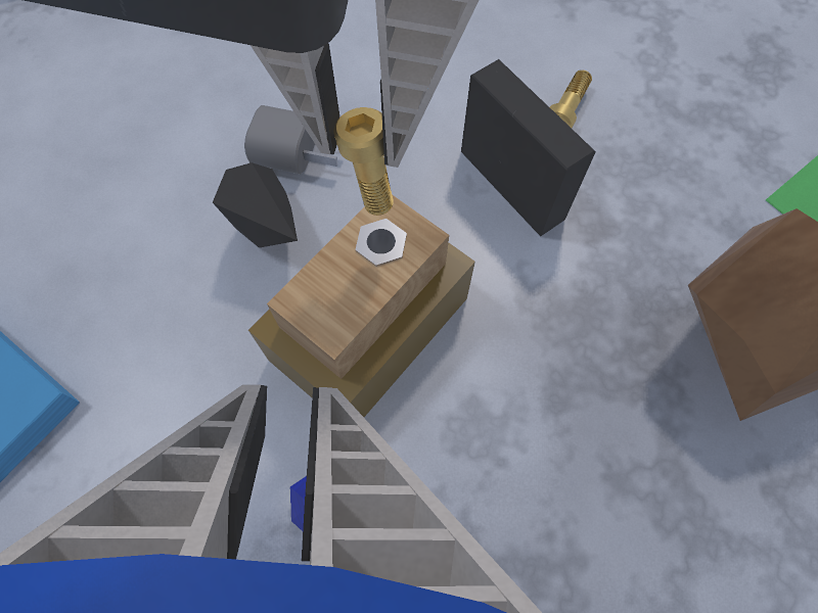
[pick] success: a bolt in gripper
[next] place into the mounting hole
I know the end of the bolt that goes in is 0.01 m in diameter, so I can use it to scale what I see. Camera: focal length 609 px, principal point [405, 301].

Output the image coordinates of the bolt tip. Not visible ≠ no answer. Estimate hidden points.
[378, 204]

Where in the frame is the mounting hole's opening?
[381, 241]

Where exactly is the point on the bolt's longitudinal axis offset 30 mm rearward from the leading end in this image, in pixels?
[363, 141]

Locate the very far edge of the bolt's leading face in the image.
[378, 192]

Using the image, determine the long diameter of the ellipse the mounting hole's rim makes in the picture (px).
29 px

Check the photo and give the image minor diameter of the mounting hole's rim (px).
25 px

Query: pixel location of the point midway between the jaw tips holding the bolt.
[363, 147]

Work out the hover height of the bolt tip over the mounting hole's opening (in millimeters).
23.6 mm

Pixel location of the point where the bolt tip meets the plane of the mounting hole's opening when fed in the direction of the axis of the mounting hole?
[381, 239]

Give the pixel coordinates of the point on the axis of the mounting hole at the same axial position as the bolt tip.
[378, 206]

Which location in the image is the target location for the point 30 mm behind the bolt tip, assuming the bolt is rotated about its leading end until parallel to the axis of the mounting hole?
[374, 147]

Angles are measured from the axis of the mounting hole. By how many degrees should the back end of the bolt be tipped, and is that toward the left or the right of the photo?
6°, toward the right.

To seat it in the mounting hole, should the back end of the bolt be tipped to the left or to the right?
right

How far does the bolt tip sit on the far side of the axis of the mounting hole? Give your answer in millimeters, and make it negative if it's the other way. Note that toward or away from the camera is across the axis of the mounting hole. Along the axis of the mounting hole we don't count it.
0.9

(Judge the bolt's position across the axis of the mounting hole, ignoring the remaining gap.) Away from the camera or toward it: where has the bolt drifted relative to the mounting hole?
Away from it

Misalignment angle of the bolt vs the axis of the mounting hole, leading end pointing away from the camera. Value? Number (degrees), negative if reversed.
-5

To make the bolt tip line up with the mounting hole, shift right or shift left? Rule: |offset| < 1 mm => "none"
none

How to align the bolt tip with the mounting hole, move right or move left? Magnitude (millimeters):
left, 0.3 mm
